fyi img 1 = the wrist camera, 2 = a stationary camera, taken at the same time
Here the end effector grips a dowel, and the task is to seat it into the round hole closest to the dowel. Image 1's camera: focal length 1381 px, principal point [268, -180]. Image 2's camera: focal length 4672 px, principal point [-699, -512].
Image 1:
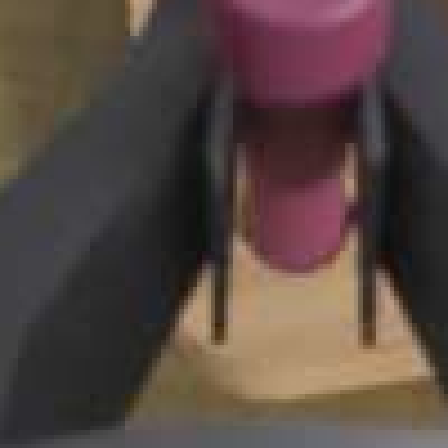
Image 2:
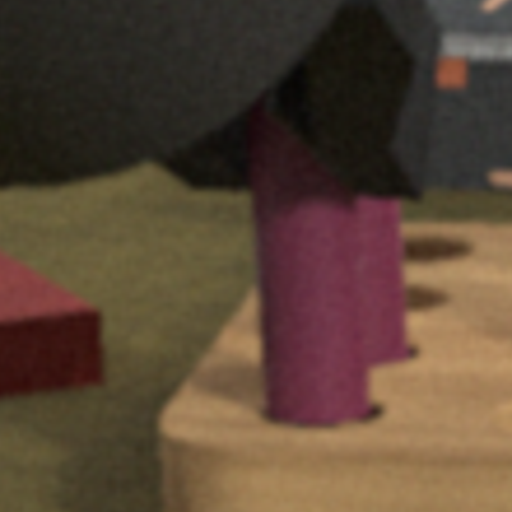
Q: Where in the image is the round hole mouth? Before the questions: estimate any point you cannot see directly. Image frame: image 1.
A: [295, 215]
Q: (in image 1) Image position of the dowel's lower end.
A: [295, 220]
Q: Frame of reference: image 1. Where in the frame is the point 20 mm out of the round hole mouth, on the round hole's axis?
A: [297, 144]
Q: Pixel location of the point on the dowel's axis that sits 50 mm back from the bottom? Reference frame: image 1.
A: [297, 7]
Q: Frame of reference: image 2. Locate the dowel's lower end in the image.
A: [317, 410]
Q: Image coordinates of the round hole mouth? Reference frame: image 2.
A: [320, 410]
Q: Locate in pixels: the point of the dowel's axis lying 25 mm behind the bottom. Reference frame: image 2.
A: [302, 174]
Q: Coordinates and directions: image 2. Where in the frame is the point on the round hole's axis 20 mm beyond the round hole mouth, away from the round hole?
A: [309, 222]
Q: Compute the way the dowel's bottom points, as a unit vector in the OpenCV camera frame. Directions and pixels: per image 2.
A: [0.08, 1.00, 0.06]
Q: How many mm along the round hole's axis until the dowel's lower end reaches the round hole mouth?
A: 0.2 mm
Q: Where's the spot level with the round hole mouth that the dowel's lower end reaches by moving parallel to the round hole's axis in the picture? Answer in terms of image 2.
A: [318, 412]
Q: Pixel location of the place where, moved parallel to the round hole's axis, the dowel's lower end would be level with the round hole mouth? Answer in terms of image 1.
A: [295, 221]
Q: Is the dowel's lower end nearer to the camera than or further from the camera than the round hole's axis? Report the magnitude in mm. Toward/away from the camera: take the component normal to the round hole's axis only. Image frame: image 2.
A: Nearer, 0.6 mm
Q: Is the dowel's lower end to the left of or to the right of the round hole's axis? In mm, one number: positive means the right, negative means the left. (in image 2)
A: -0.3
